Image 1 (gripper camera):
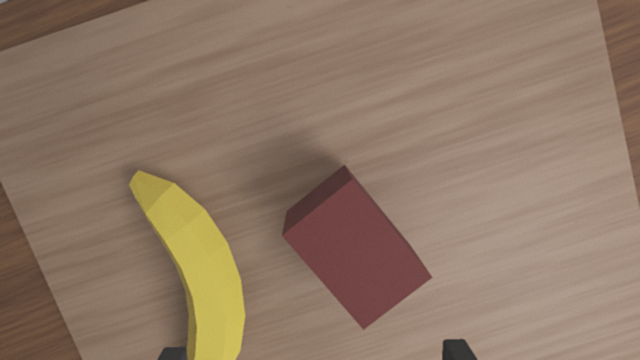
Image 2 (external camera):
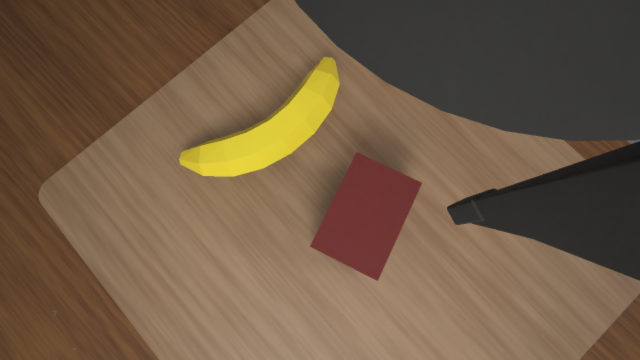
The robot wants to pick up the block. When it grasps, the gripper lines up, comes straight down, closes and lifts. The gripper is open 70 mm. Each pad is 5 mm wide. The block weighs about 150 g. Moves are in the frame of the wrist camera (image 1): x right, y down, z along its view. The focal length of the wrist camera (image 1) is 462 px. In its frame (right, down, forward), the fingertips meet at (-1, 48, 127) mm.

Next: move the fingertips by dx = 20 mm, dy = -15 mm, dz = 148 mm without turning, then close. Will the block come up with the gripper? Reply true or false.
true
